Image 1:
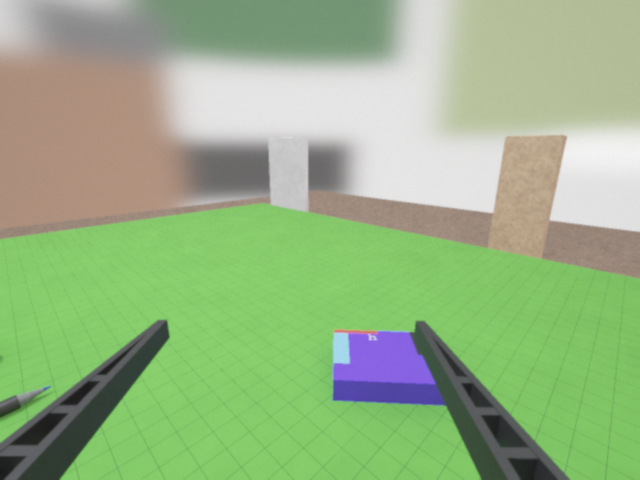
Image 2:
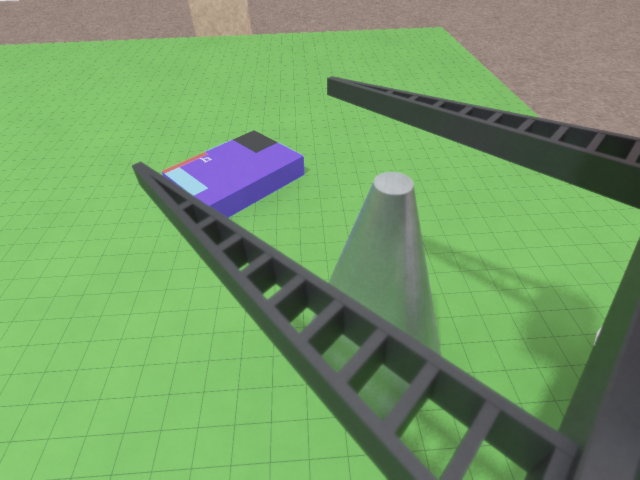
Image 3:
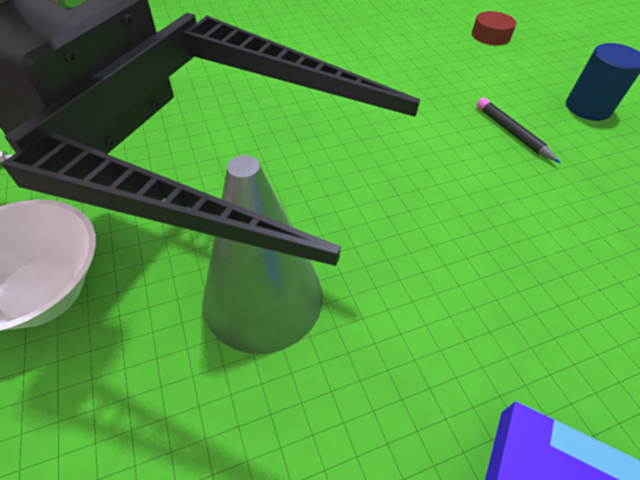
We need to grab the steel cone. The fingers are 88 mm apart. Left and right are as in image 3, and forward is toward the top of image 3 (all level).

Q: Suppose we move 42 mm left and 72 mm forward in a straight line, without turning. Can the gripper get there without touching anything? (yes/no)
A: yes
